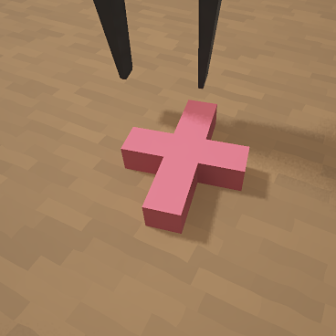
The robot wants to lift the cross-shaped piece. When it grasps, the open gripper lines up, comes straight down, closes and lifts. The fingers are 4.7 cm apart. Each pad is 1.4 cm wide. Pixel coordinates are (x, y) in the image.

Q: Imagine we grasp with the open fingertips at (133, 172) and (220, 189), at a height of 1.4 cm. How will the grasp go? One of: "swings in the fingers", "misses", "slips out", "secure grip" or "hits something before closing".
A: secure grip
